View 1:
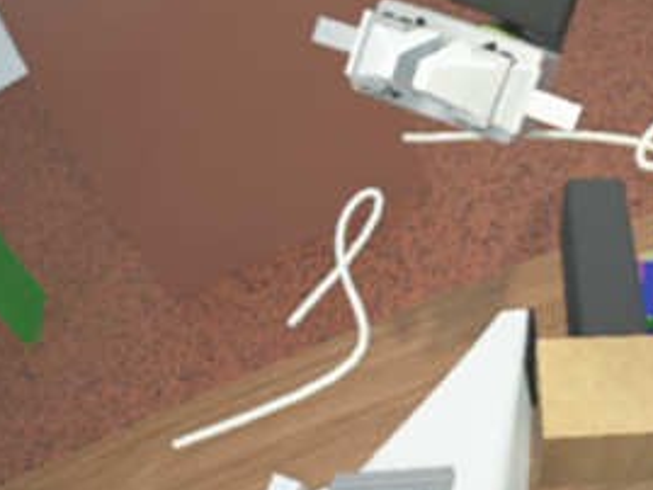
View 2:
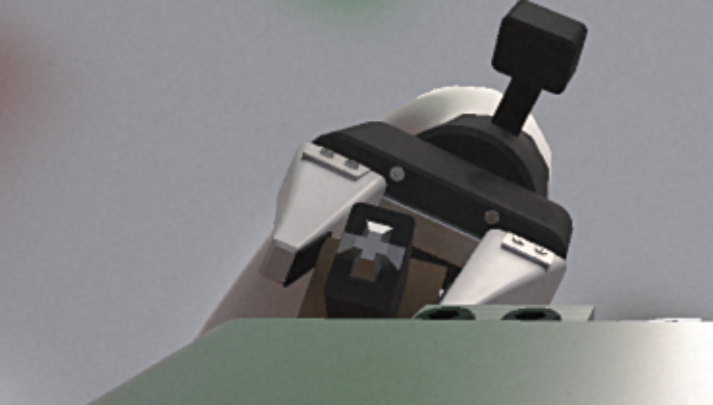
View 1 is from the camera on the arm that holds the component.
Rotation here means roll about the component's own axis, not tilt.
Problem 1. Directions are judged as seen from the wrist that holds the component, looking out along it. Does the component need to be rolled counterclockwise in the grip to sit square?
yes
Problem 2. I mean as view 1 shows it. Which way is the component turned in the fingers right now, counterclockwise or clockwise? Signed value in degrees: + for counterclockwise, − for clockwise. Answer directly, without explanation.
-10.1
